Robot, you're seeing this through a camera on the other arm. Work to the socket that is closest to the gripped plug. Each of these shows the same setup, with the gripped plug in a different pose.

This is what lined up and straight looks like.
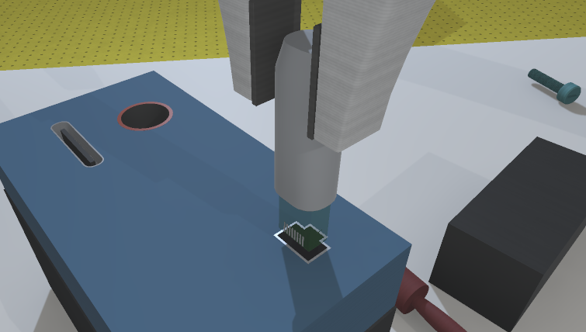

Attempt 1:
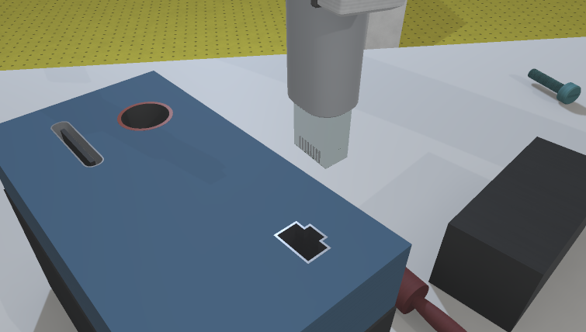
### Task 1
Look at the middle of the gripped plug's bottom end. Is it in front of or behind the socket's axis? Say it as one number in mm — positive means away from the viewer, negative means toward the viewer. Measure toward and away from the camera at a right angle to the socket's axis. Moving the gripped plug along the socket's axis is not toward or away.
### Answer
3
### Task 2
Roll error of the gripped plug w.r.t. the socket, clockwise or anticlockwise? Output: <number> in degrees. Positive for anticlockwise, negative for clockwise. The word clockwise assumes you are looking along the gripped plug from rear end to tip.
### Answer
-5
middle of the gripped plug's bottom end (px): (320, 151)
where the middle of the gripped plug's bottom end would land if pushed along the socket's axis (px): (313, 233)
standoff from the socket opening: 28 mm

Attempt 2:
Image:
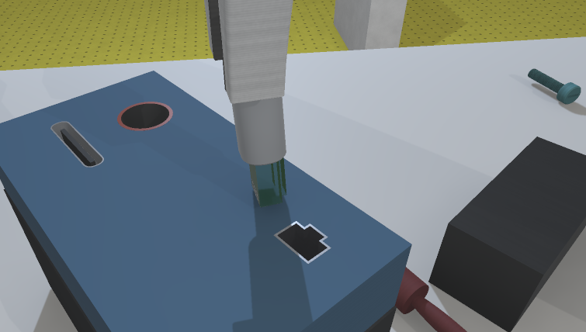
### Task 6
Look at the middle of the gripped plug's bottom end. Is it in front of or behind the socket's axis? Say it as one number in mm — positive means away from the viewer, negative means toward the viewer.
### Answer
17
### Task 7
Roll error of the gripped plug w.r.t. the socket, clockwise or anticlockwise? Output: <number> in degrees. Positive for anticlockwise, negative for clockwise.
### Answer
-27
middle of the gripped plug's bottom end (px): (266, 194)
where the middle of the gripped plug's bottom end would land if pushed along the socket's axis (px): (266, 198)
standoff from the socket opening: 1 mm

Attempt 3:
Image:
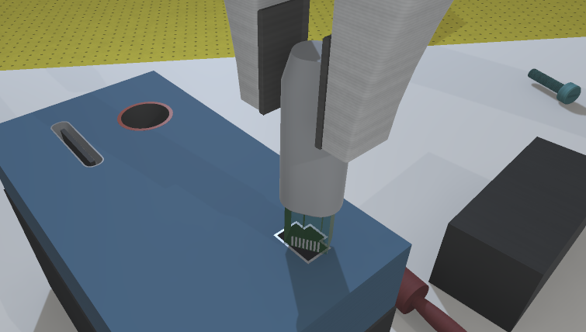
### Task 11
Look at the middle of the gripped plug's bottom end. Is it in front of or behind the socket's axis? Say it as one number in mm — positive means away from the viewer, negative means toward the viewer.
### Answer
-1
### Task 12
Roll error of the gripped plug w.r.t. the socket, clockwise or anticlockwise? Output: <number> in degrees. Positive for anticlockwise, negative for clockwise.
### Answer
31
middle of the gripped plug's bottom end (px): (308, 241)
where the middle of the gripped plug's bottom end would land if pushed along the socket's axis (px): (307, 244)
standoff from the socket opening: 1 mm

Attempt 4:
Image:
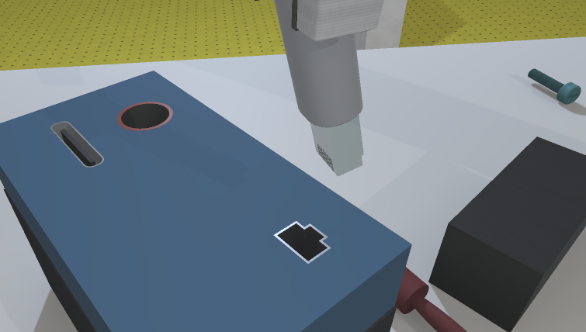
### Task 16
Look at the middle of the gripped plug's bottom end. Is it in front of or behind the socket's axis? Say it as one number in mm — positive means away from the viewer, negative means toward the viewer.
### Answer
5
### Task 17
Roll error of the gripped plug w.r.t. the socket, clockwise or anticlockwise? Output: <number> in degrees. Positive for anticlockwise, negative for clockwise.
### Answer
-19
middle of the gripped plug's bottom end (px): (338, 158)
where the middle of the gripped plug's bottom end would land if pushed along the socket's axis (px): (330, 230)
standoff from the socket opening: 25 mm

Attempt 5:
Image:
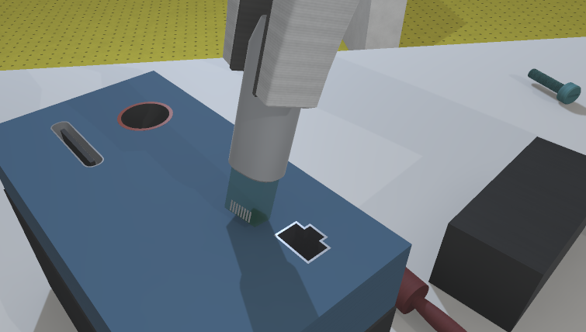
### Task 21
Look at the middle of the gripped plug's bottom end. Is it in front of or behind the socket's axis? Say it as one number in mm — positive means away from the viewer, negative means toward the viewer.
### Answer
9
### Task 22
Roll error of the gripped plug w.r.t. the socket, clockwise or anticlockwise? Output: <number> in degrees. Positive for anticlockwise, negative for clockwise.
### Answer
9
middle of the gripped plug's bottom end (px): (246, 213)
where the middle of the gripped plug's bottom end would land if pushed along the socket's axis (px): (247, 218)
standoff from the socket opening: 2 mm

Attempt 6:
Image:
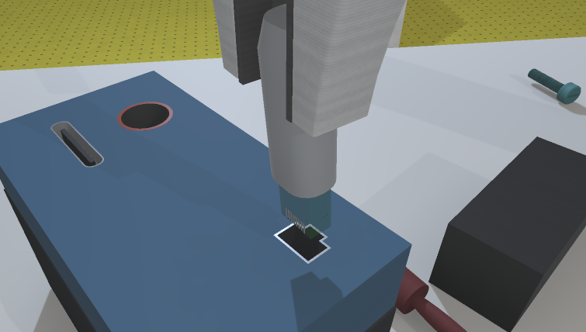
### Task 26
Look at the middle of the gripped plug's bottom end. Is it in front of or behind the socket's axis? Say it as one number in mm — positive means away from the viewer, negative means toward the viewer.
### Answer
-2
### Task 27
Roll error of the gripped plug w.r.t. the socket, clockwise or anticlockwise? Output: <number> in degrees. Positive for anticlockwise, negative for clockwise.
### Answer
-4
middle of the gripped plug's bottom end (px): (305, 220)
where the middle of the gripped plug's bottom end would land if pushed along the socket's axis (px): (304, 246)
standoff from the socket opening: 10 mm

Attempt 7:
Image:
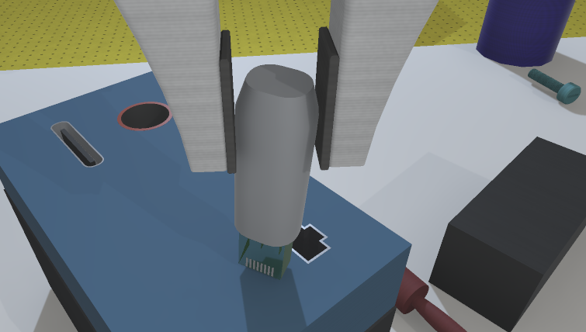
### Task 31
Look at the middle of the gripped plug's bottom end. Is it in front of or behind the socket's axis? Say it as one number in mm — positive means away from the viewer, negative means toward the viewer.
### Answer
-9
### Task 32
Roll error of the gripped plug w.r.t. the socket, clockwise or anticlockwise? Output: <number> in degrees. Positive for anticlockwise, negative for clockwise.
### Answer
26
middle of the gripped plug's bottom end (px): (264, 262)
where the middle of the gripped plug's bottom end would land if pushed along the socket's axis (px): (264, 266)
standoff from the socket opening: 1 mm
